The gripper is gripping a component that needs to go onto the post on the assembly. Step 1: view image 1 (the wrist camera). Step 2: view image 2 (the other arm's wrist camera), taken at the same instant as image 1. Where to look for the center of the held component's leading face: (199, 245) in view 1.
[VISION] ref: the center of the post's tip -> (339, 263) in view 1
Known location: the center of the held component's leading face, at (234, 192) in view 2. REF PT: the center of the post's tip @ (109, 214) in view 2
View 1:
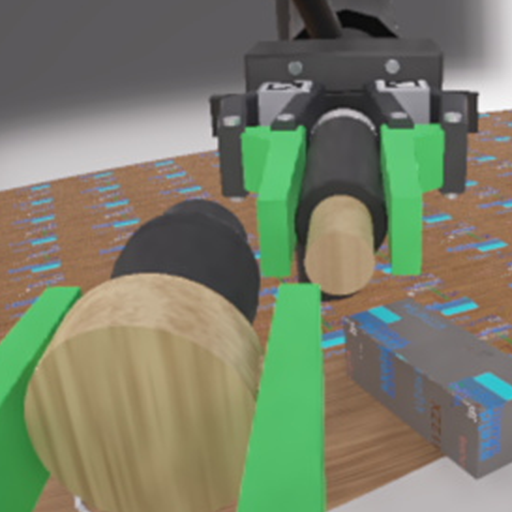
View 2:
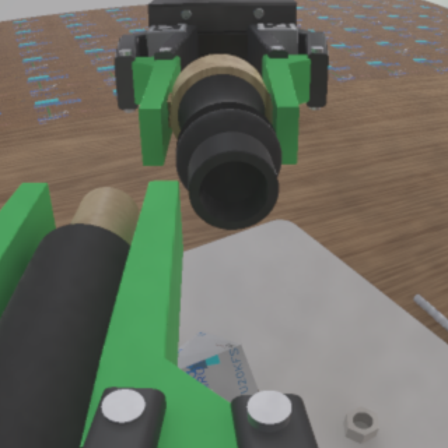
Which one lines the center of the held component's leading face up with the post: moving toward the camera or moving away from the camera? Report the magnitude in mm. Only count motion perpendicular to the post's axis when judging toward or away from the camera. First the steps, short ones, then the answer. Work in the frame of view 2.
View 2: leading end at (234, 192), post at (109, 214)
View 1: leading end at (199, 245), post at (339, 263)
Let g be the gap along the axis, d the offset away from view 2's camera, and s the offset to the right in view 2
s ≈ 25.7 mm
In view 2 it looks 13.9 mm out along the axis: 0.54 g - 0.83 d + 0.17 s = 13.9
In view 1 it looks -2.7 mm out along the axis: 0.42 g + 0.87 d + 0.25 s = -2.7
Solving: g = 0.9 mm, d = -10.9 mm
=> Away, 10.9 mm
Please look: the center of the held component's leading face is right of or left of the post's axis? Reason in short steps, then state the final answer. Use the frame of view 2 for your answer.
Leading end at (234, 192), post at (109, 214)
Gap along the axis ≈ 0.8 mm
Pushed straight on, it lands at (234, 194)
Its miss has a component of 119.0 px right
Scale that way ≈ 4.63 px/mm
Offset = 119.0 / 4.63 = 25.7 mm
=> Right
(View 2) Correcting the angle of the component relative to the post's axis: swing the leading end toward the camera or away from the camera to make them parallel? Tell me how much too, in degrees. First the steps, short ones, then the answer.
Leading end at (234, 192)
50 mm back along its center line: (221, 112)
If it were straight, that would be at (232, 115)
The difference has a component of 0.4 px toward the camera
At about 3.16 px/mm, that's 0.4 / 3.16 = 0.1 mm
Its rear end leans asin(0.1 / 50) = 0° that way
=> 0°
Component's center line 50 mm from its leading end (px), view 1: (155, 385)
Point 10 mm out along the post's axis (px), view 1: (339, 286)
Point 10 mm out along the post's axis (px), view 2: (117, 193)
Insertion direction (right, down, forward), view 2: [-0.01, 0.46, -0.89]
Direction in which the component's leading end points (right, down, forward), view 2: [0.06, 0.47, -0.88]
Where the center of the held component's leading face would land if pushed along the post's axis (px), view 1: (200, 244)
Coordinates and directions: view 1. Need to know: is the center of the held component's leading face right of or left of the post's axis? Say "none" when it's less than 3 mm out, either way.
Left
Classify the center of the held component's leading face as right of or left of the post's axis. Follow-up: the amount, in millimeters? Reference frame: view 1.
Left, 27.8 mm
